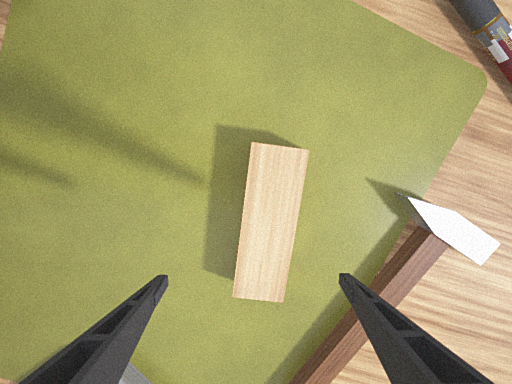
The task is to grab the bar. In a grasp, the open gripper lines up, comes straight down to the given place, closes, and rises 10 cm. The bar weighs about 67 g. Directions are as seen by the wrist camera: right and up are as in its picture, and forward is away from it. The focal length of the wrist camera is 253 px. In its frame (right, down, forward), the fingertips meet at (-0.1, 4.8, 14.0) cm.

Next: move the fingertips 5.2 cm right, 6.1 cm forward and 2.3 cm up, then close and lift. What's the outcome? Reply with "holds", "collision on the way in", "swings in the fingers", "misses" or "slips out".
collision on the way in
